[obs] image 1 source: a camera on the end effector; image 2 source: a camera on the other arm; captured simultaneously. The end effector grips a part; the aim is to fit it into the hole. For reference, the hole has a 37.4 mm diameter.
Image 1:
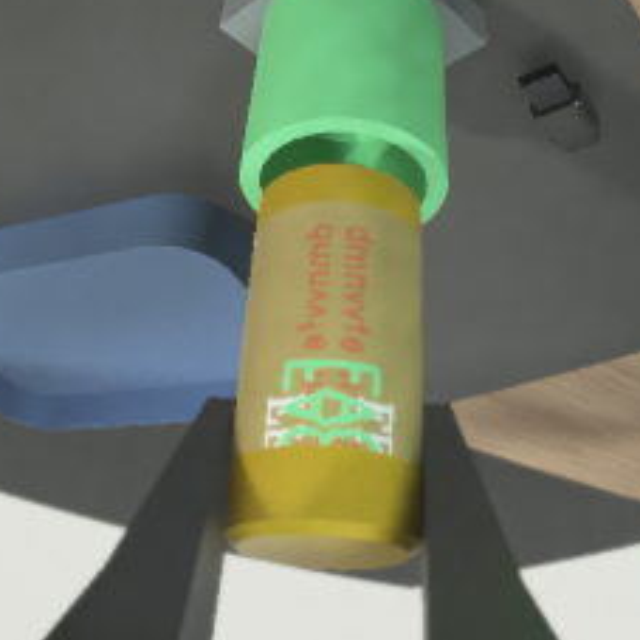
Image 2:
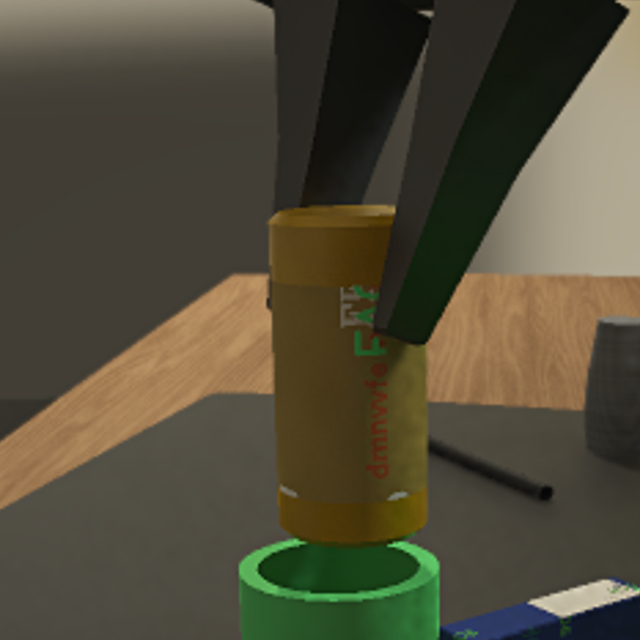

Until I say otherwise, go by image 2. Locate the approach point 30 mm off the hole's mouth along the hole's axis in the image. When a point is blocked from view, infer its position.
(335, 439)

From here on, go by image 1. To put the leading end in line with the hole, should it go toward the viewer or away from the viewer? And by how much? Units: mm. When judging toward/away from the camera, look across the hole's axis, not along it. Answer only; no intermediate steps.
4.3 mm away

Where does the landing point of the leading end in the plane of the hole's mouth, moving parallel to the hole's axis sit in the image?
(342, 174)

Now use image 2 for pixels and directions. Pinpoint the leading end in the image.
(353, 527)

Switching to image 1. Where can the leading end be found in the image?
(340, 205)

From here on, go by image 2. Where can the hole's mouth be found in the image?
(338, 565)

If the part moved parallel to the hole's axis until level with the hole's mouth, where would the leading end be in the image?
(353, 562)

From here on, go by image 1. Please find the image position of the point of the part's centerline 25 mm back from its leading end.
(334, 311)

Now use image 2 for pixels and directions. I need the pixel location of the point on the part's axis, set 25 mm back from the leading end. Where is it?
(351, 421)

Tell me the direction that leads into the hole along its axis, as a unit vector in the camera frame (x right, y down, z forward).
[0.03, 0.94, 0.34]

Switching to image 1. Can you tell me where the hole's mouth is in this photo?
(343, 186)

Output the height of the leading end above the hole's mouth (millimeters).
8.4

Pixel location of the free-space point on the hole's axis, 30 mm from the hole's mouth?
(336, 306)

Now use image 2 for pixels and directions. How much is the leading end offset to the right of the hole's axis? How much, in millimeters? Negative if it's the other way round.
+3.5

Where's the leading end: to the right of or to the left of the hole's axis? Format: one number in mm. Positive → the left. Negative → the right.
-3.5
